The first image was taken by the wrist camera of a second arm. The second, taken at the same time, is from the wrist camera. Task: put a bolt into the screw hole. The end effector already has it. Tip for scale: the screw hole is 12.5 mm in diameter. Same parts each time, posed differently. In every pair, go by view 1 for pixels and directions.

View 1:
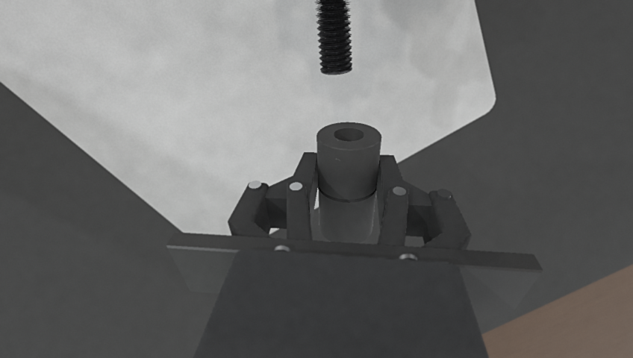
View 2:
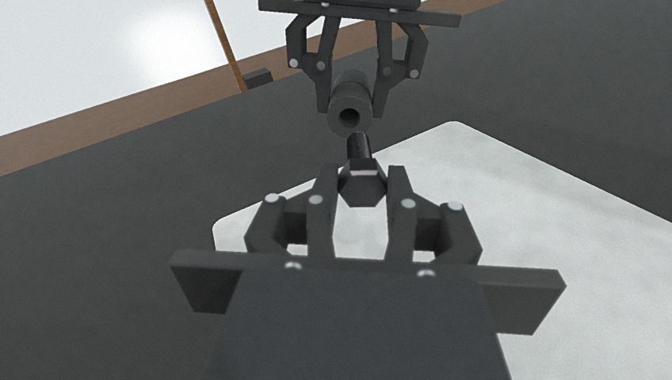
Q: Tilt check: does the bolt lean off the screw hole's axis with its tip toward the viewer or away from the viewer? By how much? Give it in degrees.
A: 0 degrees

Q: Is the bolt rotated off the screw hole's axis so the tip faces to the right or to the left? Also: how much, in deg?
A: right, 4 degrees

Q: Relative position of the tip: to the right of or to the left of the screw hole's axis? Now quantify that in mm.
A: left, 5 mm

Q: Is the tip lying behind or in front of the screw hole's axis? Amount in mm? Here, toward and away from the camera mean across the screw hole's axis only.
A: behind, 1 mm

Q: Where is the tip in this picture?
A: [336, 70]

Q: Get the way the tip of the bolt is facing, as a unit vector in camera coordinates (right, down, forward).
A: [0.09, 0.83, 0.55]

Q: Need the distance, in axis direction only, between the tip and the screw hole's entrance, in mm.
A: 25 mm

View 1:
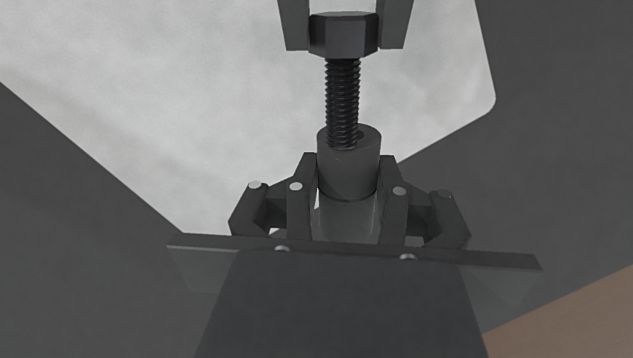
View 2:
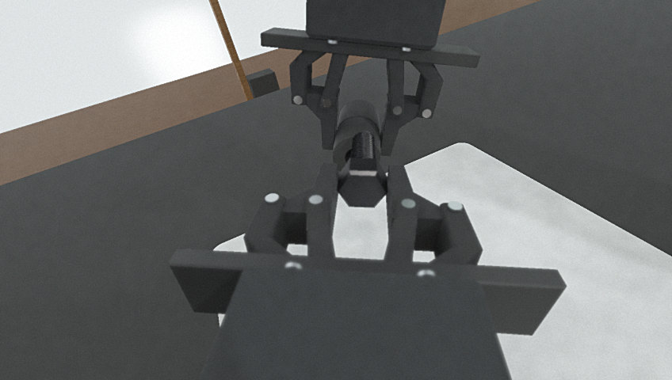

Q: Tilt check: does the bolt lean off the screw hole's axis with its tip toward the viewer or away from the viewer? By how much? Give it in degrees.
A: 0 degrees

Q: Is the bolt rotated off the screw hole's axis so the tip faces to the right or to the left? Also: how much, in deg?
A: 0 degrees

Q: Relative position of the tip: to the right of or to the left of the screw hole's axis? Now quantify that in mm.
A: left, 3 mm

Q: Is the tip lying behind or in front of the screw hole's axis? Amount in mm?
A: in front, 12 mm

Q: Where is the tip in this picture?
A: [341, 143]

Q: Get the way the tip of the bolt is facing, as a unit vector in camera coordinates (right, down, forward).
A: [0.02, 0.84, 0.54]

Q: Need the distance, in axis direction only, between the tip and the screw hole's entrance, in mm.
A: 2 mm

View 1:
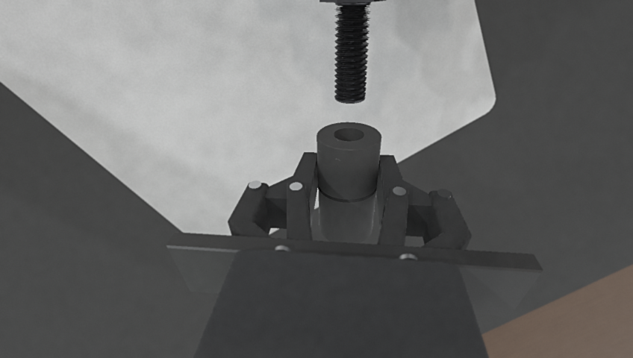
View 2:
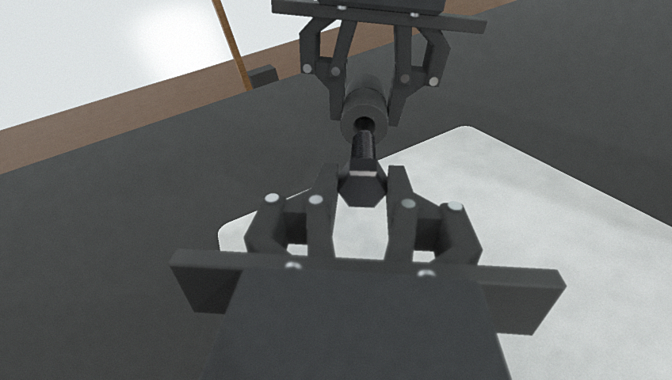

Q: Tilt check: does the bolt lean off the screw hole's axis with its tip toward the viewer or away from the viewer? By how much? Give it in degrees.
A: 0 degrees

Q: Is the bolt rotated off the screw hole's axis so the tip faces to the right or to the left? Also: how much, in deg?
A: 0 degrees

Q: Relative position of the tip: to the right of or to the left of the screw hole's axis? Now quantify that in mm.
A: 0 mm

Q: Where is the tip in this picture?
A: [349, 98]

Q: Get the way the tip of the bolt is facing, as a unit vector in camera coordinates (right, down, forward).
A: [0.02, 0.84, 0.54]

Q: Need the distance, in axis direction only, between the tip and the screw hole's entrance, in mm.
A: 15 mm
